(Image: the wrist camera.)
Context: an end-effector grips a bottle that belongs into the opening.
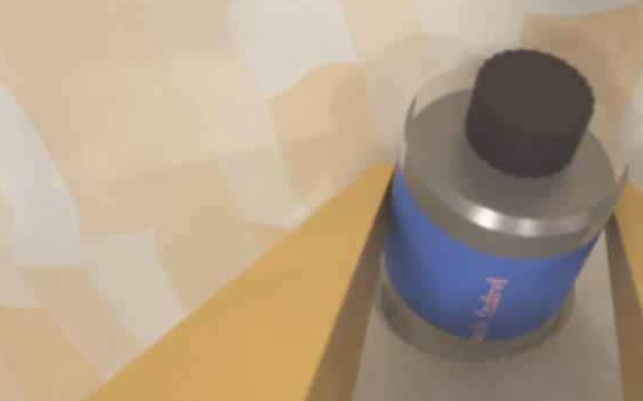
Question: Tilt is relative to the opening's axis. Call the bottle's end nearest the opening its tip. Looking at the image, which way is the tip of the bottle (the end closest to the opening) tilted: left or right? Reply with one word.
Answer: left
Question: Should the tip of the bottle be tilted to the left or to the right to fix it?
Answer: The tip should be tilted to the right.
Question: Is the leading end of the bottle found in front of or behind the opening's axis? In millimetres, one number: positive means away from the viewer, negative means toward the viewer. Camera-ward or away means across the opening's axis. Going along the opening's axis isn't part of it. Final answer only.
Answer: -2.2
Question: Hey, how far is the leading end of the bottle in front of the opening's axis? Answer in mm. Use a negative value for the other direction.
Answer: +2.2
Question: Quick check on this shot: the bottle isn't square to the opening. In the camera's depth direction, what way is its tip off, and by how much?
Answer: Away from the camera, 18°
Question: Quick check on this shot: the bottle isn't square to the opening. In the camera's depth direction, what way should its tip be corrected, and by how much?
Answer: Toward the camera, 18°
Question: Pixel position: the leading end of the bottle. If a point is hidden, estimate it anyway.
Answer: [474, 267]
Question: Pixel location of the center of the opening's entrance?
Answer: [473, 285]
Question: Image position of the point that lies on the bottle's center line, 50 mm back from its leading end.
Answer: [522, 128]
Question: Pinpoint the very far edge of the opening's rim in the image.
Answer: [475, 229]
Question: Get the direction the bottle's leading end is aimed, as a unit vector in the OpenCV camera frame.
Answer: [-0.20, 0.68, 0.71]
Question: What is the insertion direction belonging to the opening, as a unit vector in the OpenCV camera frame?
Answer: [-0.03, 0.88, 0.47]
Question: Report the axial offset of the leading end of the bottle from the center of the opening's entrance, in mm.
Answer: 7.2 mm
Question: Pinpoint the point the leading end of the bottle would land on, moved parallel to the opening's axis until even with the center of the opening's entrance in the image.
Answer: [473, 291]
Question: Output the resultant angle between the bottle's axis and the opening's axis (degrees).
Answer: 20 deg
